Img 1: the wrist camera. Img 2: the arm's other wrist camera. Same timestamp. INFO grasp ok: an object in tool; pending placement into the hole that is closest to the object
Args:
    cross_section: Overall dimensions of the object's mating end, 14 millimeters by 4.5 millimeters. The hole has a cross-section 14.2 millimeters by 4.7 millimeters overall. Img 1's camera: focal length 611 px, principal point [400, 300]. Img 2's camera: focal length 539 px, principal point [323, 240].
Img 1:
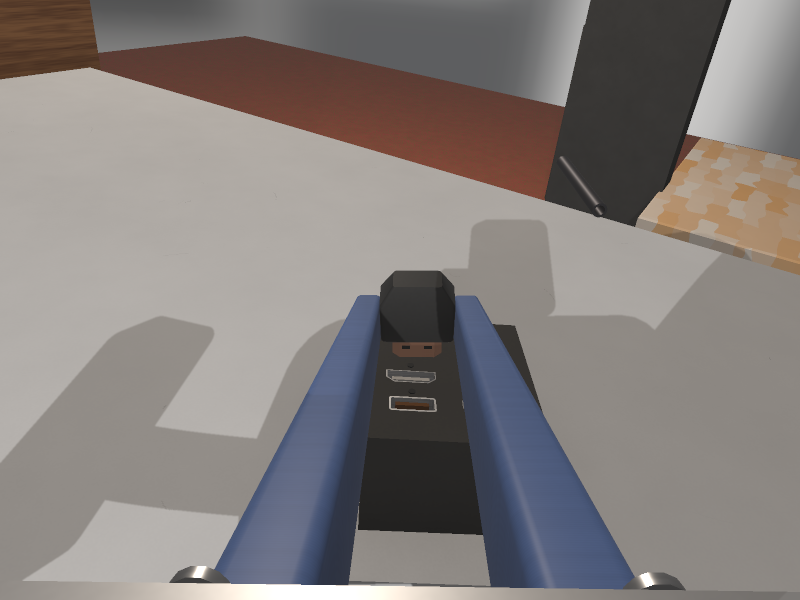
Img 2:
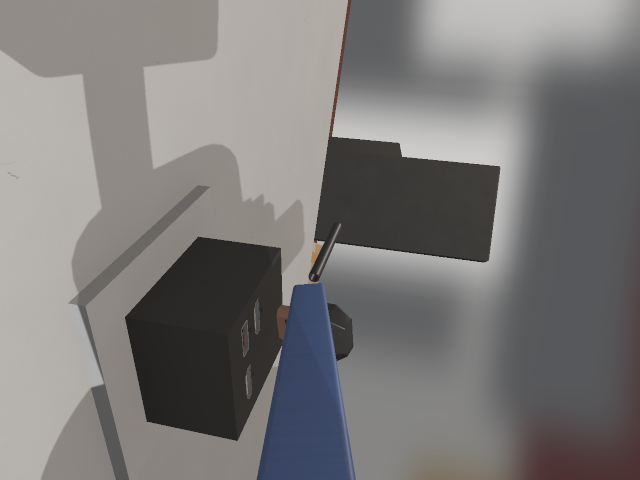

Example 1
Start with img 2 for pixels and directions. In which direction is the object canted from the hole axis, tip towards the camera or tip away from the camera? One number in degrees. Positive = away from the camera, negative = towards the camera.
12

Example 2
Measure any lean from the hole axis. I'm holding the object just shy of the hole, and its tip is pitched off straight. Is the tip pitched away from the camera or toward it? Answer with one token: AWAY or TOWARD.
AWAY

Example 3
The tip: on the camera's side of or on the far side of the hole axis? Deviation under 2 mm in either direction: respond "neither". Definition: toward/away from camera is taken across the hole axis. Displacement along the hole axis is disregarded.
neither

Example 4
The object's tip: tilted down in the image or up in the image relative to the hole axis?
Up

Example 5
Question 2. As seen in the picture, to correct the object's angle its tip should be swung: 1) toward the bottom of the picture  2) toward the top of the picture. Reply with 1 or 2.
1

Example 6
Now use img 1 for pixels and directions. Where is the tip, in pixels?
[416, 352]

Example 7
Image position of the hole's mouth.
[411, 376]

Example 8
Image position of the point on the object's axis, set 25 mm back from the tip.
[417, 286]

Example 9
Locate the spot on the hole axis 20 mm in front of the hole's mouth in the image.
[418, 320]

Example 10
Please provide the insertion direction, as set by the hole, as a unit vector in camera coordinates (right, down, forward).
[-0.09, 0.85, 0.52]

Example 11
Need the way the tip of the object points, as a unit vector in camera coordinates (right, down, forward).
[0.01, 0.74, 0.67]

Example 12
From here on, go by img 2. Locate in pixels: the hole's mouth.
[256, 318]

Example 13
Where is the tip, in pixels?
[280, 323]

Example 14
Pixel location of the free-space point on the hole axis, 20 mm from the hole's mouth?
[308, 326]

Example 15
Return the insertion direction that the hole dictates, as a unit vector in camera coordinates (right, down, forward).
[-0.97, -0.13, 0.20]

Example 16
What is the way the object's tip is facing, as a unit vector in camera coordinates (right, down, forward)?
[-0.91, -0.12, 0.39]

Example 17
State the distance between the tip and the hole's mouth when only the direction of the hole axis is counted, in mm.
9.1 mm

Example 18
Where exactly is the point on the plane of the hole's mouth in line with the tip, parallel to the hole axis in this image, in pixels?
[256, 319]

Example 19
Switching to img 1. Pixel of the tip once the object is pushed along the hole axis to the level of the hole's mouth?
[413, 376]
